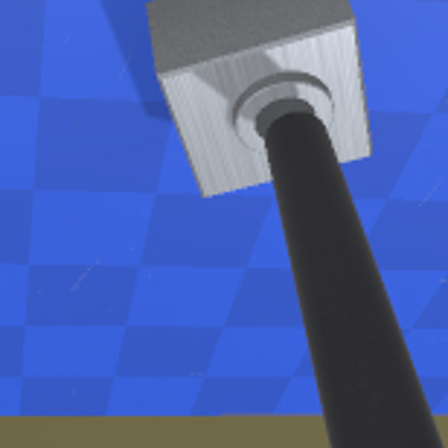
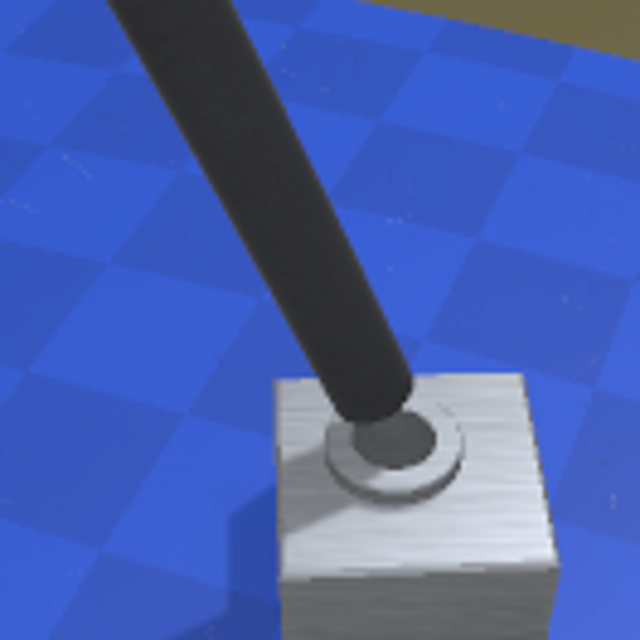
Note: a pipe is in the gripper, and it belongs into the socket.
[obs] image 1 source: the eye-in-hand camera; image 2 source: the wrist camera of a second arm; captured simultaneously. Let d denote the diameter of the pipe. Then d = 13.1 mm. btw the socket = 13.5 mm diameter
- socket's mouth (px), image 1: [284, 120]
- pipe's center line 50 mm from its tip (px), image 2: [246, 144]
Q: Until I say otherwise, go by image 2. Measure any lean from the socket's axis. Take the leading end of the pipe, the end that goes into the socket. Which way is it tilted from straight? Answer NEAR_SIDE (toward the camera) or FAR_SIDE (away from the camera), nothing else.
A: FAR_SIDE
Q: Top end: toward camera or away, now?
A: toward
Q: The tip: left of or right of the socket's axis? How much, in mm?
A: left, 3 mm
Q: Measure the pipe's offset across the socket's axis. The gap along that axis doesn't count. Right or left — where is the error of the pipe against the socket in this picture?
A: Left
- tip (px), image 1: [296, 140]
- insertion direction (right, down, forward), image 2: [0.00, 0.56, 0.83]
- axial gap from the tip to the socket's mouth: 10 mm
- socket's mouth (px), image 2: [393, 438]
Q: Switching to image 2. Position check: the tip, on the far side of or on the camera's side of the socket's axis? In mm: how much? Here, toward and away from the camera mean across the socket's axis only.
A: far side, 1 mm
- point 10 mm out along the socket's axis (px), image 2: [395, 393]
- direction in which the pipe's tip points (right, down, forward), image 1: [0.06, -0.50, 0.86]
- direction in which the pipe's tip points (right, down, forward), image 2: [0.34, 0.50, 0.79]
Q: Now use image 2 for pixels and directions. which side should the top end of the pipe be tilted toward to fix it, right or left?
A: right
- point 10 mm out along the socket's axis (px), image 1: [293, 153]
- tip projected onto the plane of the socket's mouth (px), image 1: [287, 108]
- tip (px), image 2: [373, 391]
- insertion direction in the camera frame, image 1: [-0.06, -0.76, 0.65]
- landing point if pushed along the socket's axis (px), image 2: [372, 433]
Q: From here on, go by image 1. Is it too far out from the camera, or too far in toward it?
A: Too far in toward the camera, 3 mm.
